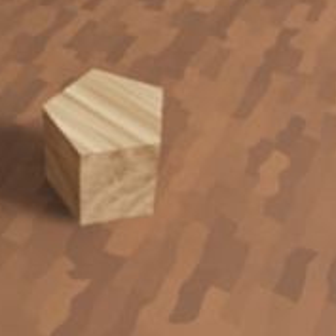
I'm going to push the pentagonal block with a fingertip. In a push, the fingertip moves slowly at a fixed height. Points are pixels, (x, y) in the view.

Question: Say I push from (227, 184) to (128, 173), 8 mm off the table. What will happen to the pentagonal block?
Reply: It slides along with almost no turn.
